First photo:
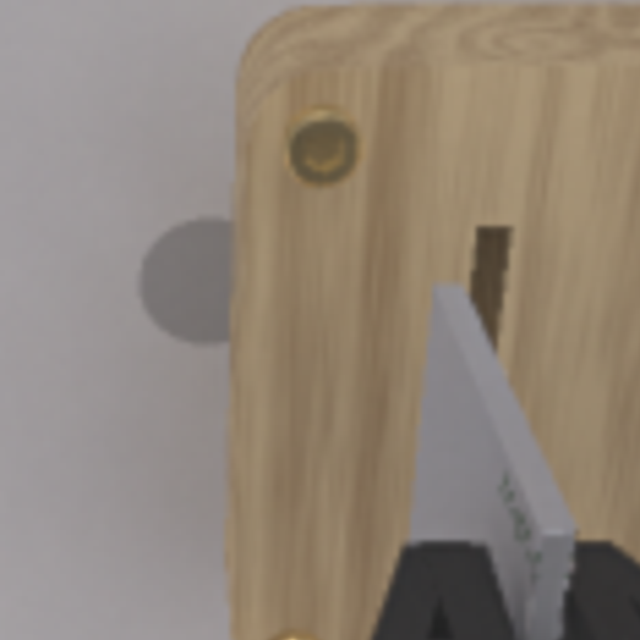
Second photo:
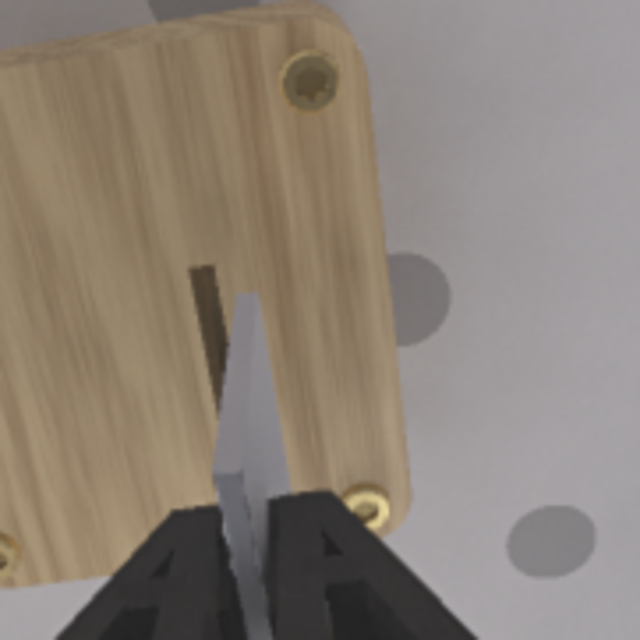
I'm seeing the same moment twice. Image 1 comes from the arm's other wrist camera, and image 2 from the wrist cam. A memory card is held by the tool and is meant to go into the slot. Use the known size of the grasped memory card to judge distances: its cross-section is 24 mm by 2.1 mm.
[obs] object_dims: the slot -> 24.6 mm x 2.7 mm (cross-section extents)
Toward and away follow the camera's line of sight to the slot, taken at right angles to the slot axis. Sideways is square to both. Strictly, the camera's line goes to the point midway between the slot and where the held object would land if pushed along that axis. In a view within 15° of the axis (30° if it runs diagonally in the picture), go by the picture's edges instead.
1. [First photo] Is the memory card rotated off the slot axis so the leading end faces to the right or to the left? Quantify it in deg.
3° left
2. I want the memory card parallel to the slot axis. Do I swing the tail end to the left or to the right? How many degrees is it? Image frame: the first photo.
3° left
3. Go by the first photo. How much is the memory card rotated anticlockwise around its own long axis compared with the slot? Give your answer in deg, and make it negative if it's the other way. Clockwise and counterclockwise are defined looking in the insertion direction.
0
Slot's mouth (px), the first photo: (477, 370)
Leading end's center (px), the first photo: (432, 429)
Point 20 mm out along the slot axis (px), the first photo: (525, 512)
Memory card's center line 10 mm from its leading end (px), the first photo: (459, 500)
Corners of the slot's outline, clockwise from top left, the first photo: (476, 226), (512, 226), (477, 500), (445, 500)
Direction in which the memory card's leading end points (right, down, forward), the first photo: [-0.06, -0.56, 0.82]
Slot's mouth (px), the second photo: (221, 373)
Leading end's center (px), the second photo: (266, 402)
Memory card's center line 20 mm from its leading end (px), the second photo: (259, 515)
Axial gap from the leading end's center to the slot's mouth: 8.6 mm
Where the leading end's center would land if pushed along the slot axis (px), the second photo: (265, 365)
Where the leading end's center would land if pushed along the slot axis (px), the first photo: (416, 372)
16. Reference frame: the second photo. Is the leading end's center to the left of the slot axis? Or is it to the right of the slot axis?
Right
